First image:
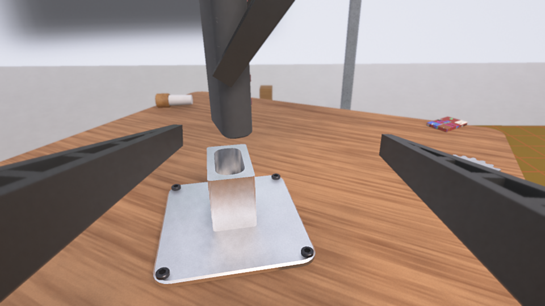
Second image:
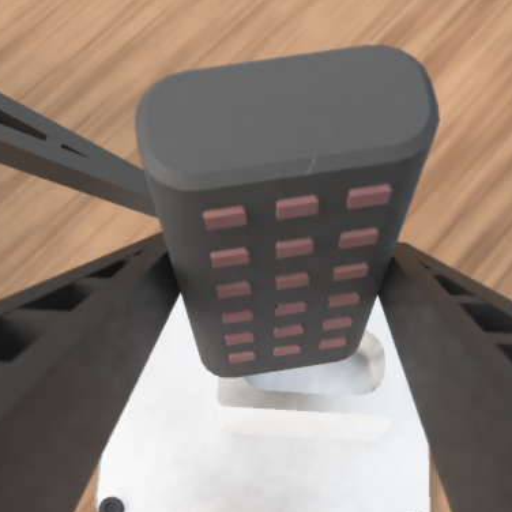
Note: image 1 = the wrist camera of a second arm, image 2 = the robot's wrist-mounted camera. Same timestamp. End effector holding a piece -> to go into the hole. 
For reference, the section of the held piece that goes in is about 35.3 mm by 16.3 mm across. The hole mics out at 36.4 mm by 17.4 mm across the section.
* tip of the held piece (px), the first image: (231, 126)
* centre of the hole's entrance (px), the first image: (228, 160)
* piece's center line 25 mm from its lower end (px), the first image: (227, 82)
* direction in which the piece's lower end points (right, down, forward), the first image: [0.01, 0.89, 0.46]
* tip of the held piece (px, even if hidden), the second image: (279, 335)
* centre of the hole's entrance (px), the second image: (311, 358)
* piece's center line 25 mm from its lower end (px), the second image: (280, 294)
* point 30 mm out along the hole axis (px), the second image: (323, 320)
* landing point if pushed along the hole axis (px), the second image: (274, 366)
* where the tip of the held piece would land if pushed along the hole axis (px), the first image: (233, 166)

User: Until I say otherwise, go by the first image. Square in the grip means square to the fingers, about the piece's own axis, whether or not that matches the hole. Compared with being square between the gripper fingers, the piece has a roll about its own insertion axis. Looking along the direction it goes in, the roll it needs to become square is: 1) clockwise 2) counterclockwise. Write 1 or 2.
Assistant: 1

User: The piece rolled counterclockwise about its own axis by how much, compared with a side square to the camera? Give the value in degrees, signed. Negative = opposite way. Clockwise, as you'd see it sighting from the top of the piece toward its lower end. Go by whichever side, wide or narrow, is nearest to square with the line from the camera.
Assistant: 15.1

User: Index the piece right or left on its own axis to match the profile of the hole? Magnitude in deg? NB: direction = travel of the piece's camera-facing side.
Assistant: 12.3° left

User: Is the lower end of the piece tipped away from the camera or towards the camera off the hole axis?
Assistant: away

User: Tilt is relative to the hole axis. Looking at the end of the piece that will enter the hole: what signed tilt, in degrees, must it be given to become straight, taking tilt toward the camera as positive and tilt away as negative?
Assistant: 2.0°

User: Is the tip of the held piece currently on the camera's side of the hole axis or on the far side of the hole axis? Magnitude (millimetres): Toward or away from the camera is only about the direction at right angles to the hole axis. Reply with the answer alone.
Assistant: 9.0 mm to the camera's side

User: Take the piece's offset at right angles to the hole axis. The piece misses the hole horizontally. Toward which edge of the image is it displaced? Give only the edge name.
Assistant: right

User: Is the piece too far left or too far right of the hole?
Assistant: right
